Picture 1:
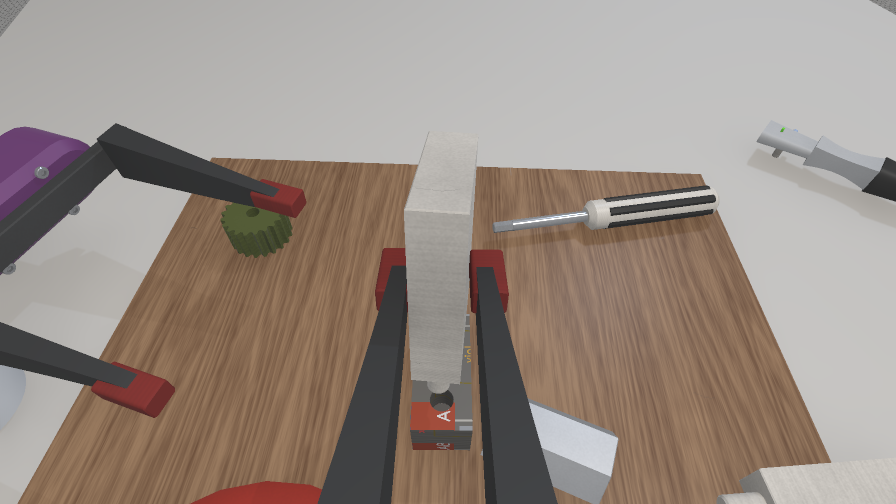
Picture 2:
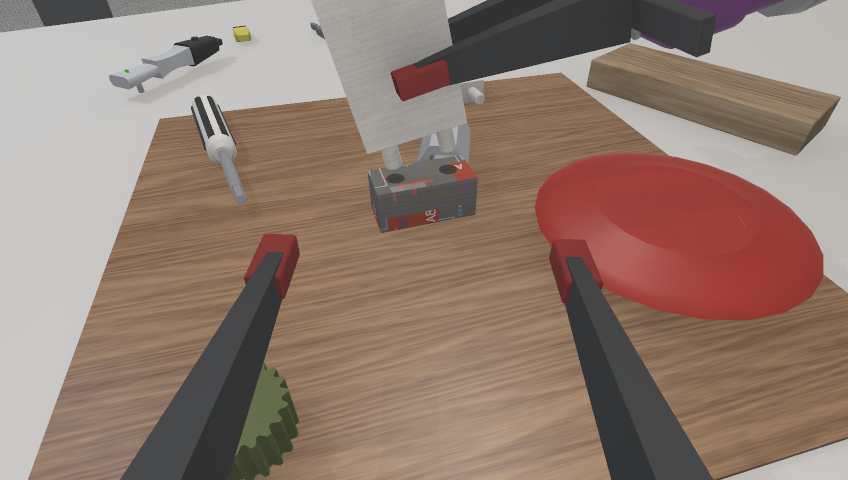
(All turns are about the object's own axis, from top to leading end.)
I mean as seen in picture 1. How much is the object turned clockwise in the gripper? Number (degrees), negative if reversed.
5
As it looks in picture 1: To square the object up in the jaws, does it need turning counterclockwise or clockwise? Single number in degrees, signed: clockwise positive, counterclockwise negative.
-5
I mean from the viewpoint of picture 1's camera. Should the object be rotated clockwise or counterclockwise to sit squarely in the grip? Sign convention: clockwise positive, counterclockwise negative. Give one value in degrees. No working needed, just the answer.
-5
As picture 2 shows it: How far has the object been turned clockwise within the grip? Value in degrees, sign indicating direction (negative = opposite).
5
